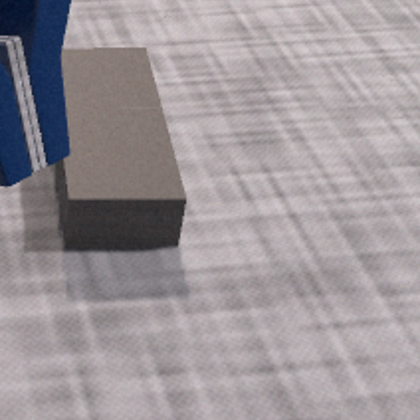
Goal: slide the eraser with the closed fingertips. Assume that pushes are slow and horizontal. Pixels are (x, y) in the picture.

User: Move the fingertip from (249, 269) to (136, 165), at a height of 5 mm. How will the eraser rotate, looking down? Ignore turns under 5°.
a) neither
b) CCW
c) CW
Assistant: c
